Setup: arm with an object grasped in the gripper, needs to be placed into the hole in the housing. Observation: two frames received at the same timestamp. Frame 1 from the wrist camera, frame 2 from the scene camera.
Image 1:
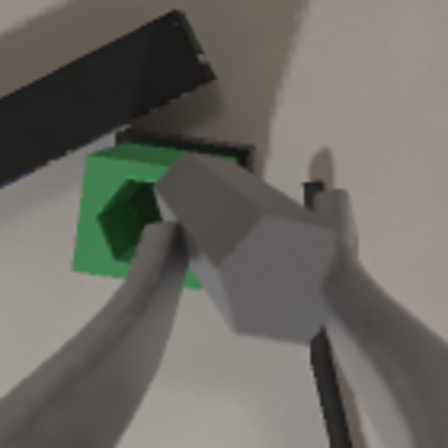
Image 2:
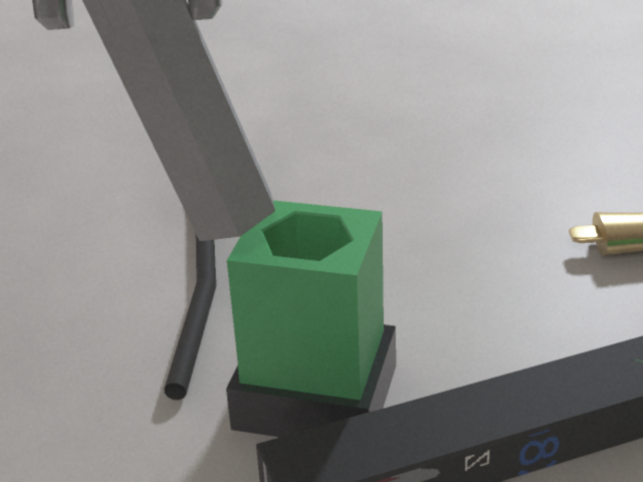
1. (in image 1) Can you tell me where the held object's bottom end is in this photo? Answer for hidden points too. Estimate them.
[198, 195]

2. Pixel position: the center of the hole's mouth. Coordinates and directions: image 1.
[143, 222]

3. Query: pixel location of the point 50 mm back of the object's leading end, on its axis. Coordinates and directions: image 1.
[249, 245]

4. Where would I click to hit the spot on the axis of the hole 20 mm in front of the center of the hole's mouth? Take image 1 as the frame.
[116, 240]

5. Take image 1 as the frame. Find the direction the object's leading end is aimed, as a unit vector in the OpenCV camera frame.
[-0.26, -0.02, 0.97]

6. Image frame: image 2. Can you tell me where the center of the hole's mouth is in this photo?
[306, 235]

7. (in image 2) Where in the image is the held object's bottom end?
[236, 217]

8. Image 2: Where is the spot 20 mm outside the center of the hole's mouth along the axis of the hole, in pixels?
[301, 140]

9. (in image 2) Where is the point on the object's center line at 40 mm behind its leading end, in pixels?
[143, 15]

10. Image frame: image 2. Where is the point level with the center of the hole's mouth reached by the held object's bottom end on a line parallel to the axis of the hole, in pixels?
[239, 251]

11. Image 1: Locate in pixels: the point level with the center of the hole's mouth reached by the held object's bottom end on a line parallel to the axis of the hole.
[205, 190]

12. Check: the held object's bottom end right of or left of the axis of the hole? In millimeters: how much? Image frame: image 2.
Left, 12.7 mm

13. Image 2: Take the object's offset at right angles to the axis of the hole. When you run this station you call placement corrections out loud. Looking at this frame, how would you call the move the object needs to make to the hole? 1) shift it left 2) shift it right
2

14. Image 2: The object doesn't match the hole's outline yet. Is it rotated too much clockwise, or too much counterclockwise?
It's rotated too much clockwise.

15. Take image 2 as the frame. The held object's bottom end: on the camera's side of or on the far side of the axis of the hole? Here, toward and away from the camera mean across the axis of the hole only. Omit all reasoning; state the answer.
Camera's side

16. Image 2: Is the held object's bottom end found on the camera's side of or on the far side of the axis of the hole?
Camera's side

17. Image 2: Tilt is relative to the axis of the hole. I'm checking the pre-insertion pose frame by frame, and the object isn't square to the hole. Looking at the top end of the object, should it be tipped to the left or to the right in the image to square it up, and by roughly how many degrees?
To the right, about 17°

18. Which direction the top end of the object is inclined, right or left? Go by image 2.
It is inclined to the left.

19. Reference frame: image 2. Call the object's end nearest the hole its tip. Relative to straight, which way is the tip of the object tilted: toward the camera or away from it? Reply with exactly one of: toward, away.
toward
